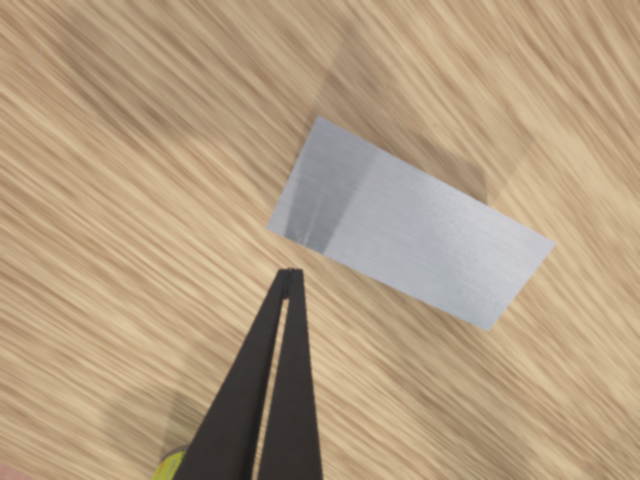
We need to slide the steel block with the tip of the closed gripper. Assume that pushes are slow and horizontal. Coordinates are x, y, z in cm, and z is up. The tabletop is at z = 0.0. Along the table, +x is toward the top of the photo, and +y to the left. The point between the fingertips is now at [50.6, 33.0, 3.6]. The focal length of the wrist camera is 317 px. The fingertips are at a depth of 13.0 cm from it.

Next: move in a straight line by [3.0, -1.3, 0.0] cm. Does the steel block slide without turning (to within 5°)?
No
